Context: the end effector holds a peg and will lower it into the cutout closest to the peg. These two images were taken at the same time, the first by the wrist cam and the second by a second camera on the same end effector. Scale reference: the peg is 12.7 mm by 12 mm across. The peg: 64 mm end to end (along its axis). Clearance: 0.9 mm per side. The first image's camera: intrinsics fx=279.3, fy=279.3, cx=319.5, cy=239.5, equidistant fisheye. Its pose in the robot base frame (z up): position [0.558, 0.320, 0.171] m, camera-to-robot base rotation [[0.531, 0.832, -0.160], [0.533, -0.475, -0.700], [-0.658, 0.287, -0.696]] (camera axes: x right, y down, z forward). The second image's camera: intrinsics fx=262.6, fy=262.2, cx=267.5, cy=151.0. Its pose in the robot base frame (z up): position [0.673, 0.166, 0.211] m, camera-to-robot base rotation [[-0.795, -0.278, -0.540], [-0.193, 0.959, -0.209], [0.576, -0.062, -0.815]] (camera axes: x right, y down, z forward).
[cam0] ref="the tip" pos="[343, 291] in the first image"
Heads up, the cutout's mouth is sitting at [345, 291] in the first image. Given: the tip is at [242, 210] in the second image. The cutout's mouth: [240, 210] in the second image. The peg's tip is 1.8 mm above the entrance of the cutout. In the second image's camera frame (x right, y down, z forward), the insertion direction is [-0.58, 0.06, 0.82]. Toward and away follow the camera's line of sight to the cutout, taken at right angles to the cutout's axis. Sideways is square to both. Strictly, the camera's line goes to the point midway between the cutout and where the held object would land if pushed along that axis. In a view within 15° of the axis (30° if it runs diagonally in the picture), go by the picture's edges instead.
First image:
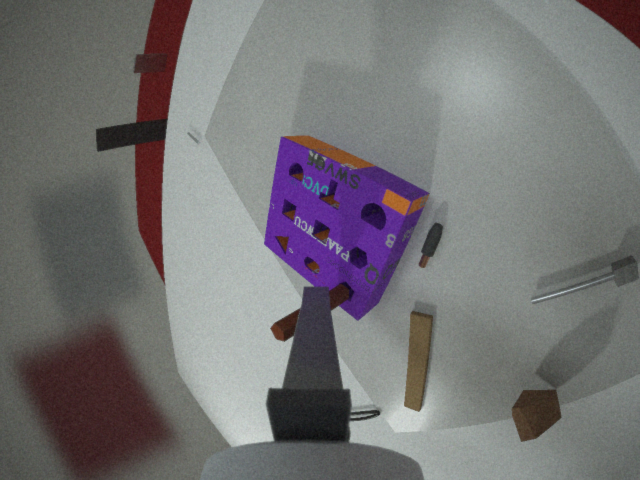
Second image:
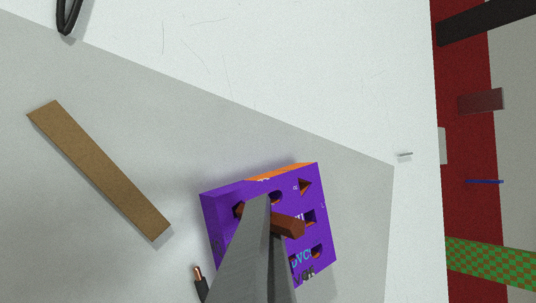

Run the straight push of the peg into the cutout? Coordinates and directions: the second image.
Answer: No. Twist the peg 19° clockwise, as seen from its tail end. Then slide it straight in.
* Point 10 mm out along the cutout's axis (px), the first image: [336, 297]
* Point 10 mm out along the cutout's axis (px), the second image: [247, 212]
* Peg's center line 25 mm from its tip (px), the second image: [260, 216]
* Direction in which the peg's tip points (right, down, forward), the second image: [-0.58, 0.03, 0.81]
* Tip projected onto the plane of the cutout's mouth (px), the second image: [241, 210]
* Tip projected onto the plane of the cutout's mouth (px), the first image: [344, 290]
